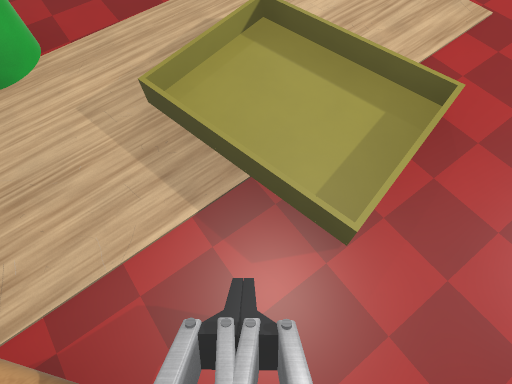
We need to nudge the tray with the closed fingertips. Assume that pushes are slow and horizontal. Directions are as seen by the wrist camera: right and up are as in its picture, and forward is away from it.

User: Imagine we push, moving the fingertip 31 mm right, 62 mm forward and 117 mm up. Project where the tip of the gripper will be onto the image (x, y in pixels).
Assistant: (289, 106)

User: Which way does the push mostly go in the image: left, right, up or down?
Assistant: up

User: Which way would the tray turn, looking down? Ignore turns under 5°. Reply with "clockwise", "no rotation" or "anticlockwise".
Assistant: no rotation

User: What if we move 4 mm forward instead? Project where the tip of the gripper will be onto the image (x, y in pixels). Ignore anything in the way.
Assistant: (243, 291)
